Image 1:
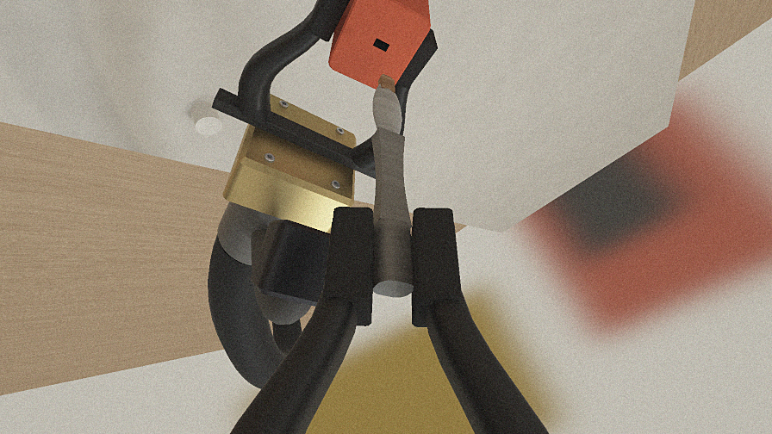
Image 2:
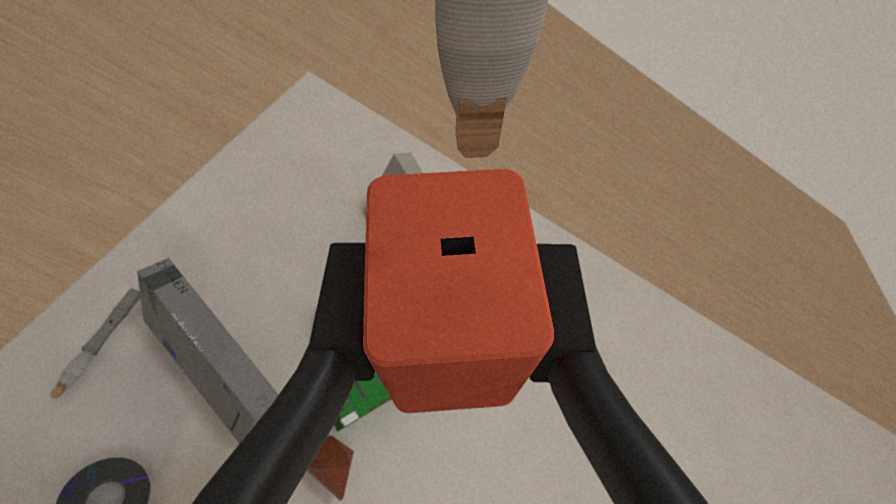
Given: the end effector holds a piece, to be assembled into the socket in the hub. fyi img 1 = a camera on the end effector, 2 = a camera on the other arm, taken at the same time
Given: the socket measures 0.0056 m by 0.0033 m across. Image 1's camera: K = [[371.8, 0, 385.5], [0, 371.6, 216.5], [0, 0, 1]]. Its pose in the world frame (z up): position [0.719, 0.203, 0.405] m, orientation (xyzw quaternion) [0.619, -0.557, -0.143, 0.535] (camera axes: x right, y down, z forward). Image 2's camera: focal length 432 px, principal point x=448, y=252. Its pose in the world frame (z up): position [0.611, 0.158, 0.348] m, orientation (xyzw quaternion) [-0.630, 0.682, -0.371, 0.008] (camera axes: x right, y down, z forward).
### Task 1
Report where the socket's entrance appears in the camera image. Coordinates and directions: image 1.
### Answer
x=381, y=45
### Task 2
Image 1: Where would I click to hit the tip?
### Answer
x=386, y=77
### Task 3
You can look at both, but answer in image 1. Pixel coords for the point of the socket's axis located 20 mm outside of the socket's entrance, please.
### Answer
x=379, y=77
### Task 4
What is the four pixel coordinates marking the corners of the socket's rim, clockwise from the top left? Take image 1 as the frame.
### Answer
x=376, y=37, x=389, y=44, x=385, y=52, x=372, y=45
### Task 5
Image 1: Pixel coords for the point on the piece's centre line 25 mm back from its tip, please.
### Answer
x=387, y=124
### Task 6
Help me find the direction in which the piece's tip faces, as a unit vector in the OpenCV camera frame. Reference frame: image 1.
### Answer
[-0.02, -0.80, 0.60]
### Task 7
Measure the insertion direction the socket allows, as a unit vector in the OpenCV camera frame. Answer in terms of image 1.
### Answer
[0.02, -0.82, 0.58]
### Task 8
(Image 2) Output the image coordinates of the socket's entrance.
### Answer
x=458, y=246
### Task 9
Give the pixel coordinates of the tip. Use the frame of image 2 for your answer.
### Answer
x=475, y=153
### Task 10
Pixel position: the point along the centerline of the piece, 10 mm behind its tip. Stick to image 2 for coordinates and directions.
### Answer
x=482, y=84
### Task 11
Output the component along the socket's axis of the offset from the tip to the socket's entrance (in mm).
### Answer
20.4
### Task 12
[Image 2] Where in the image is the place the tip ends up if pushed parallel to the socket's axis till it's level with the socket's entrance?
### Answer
x=468, y=238
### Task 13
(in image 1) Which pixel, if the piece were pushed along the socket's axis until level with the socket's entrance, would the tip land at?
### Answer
x=387, y=44
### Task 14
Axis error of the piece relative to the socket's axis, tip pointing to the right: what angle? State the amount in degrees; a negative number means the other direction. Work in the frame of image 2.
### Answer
-1
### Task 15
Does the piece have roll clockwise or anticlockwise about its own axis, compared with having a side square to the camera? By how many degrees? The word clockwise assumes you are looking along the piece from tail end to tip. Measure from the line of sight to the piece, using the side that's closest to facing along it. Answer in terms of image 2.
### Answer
12° anticlockwise
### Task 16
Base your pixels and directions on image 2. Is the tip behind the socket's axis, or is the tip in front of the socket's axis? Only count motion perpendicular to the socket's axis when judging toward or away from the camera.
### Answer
behind
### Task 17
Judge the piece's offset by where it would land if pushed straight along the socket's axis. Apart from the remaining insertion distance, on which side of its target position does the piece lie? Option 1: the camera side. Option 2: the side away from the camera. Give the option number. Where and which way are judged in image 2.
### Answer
2
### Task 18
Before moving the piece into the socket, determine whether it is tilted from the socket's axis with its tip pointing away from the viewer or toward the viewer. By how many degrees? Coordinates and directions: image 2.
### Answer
3° toward
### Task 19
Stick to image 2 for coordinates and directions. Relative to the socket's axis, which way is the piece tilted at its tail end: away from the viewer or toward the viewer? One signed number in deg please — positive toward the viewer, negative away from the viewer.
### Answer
-3
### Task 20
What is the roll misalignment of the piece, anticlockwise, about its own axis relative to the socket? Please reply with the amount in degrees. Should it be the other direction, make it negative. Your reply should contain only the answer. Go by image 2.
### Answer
1
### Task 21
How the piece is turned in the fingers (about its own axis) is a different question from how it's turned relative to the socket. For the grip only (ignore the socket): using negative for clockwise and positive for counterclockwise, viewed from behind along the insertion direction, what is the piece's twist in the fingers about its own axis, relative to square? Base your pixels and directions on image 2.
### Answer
-27°
